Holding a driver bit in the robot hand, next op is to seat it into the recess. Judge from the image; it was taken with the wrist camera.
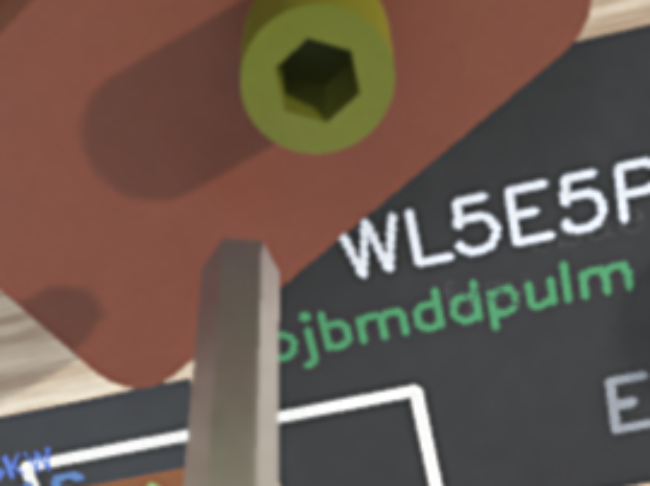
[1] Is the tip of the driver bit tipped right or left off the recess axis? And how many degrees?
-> 0 degrees
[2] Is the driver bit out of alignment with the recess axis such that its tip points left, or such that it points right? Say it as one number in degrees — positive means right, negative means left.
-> 0
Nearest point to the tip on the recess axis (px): (317, 86)
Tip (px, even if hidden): (240, 267)
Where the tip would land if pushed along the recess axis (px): (240, 262)
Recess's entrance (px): (317, 81)
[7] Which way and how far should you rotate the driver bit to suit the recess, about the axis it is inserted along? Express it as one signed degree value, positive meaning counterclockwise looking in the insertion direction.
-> -13°
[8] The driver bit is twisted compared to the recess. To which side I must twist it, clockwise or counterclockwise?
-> Clockwise
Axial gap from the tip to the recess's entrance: 0.001 m
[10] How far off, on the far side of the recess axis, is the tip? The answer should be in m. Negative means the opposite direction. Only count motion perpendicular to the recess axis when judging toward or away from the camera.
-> +0.020
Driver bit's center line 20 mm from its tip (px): (236, 365)
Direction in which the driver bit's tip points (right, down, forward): [0.04, -0.62, 0.79]
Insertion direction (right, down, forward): [0.04, -0.62, 0.79]
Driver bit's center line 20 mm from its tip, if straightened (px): (236, 365)
